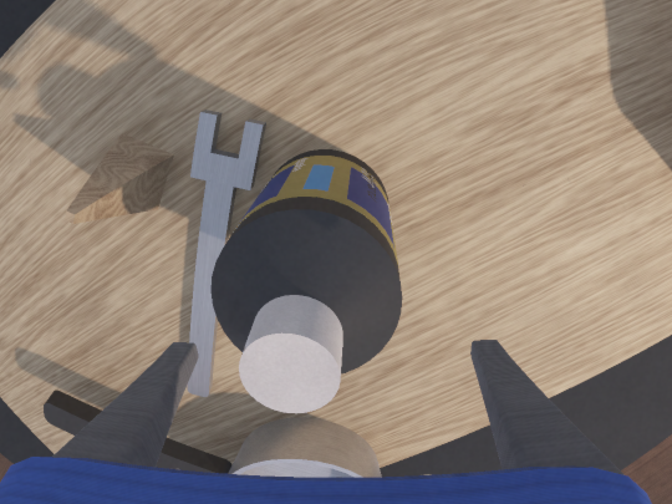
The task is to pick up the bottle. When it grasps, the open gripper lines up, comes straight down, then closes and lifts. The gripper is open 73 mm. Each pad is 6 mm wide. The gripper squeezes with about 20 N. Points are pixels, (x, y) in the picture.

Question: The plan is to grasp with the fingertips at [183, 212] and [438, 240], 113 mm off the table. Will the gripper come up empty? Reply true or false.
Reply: true
